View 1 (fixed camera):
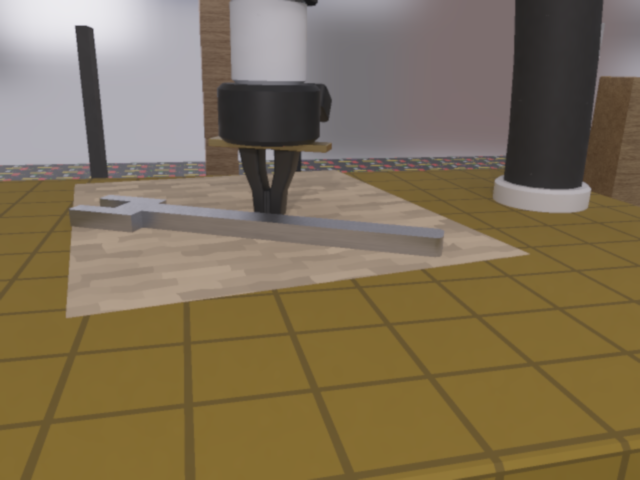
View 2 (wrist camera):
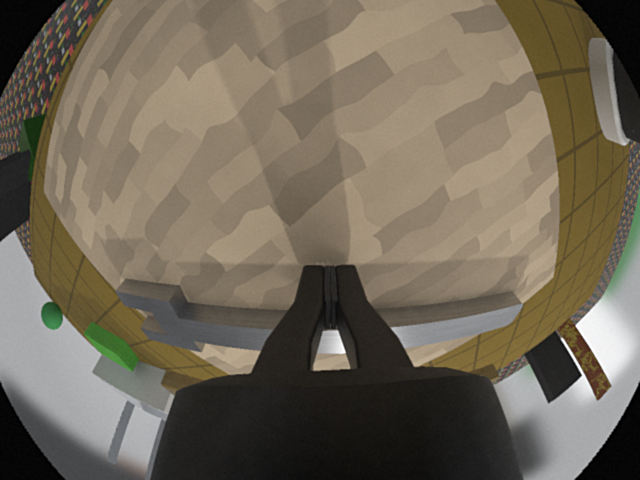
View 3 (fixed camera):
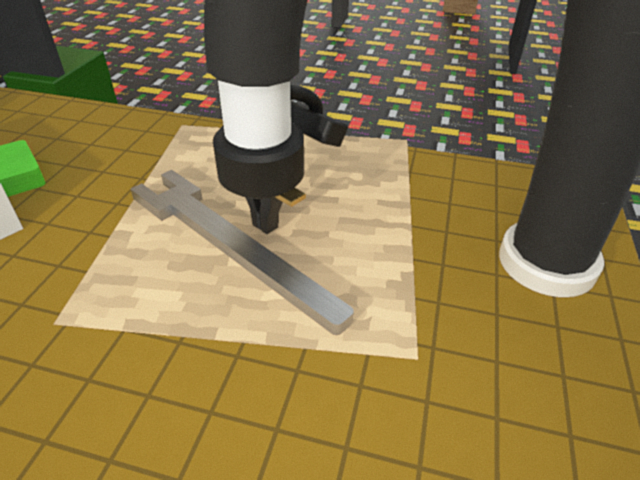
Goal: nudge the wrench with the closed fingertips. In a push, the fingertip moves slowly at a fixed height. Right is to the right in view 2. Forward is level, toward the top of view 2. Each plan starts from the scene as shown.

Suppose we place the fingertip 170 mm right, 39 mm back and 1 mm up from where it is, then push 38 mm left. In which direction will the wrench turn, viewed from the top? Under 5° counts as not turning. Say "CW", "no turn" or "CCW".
no turn

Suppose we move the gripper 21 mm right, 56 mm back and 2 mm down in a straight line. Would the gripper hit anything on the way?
Yes

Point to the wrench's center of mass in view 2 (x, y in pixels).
[304, 332]

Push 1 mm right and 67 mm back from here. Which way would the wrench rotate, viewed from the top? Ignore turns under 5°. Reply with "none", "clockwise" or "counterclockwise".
clockwise

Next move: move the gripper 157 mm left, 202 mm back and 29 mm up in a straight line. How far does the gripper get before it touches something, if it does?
About 25 mm

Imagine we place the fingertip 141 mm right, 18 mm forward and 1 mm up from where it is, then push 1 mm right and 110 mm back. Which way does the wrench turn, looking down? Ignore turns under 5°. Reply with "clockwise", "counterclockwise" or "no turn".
clockwise

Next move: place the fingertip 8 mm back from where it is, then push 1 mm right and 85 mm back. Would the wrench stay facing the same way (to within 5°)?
No.
